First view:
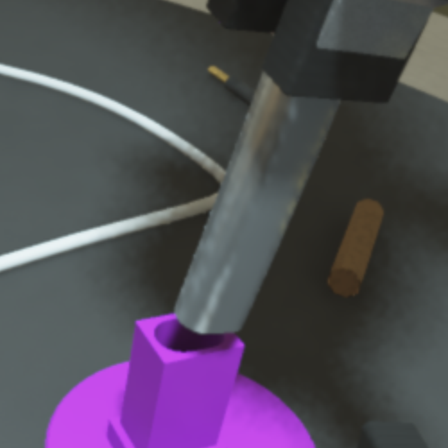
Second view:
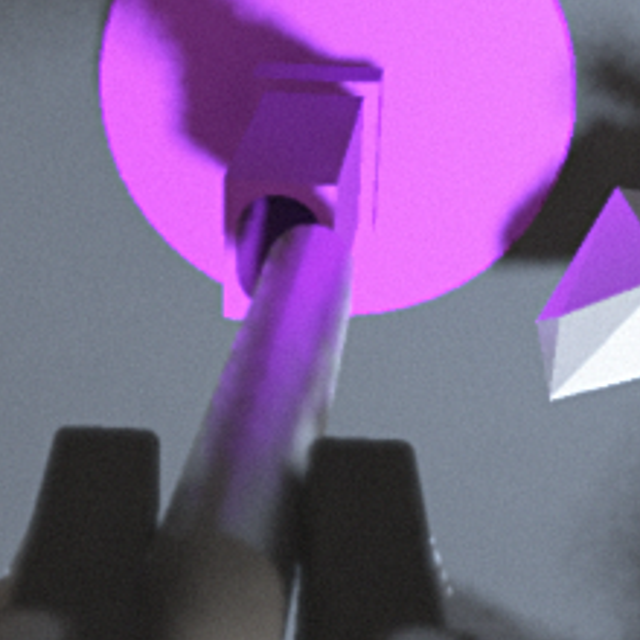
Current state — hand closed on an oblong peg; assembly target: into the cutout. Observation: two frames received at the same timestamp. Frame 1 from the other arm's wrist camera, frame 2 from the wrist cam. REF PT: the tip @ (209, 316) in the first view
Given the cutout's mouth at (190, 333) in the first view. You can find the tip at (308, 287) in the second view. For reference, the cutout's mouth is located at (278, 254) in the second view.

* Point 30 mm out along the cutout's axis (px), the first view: (214, 214)
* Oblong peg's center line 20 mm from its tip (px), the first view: (242, 236)
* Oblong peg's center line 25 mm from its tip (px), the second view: (286, 364)
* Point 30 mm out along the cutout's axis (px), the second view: (234, 375)
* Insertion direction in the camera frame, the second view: [0.20, -0.53, 0.82]
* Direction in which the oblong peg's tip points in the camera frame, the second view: [0.16, -0.40, 0.90]
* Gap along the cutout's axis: 0.87 cm
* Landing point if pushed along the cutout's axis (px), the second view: (318, 255)
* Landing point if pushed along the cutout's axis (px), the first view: (202, 348)

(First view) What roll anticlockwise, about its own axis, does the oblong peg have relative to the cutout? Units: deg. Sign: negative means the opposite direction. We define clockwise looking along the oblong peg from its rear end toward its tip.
-2

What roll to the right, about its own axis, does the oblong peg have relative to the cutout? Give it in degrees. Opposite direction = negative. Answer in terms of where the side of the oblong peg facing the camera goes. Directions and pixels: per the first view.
-2

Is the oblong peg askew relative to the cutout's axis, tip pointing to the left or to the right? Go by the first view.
Left

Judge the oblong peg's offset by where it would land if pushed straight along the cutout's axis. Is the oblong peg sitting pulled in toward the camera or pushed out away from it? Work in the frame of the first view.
Pulled in toward the camera, 4.0 mm.

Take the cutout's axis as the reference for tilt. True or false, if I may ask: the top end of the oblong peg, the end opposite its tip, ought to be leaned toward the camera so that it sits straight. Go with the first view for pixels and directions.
True
